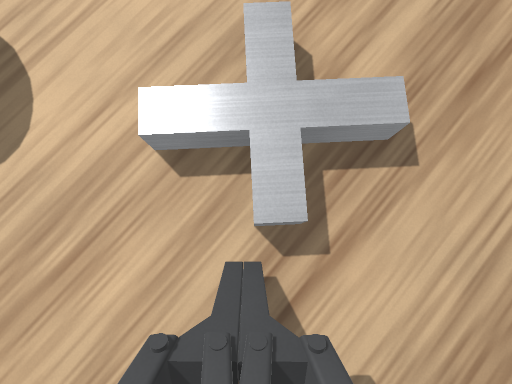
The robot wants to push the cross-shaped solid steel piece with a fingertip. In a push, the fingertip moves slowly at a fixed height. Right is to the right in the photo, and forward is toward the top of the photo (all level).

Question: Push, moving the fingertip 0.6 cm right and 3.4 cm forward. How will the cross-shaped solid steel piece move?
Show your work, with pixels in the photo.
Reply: The push goes from (243, 273) to (260, 184).
In the photo, it goes mostly up.
The center of mass is at (271, 115).
The push's line passes through the center of mass.
Pushing up, through the center of mass, slides it with almost no turn.
Answer: It slides along with almost no turn.

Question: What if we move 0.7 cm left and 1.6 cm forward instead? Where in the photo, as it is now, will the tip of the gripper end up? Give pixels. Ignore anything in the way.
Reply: (226, 229)
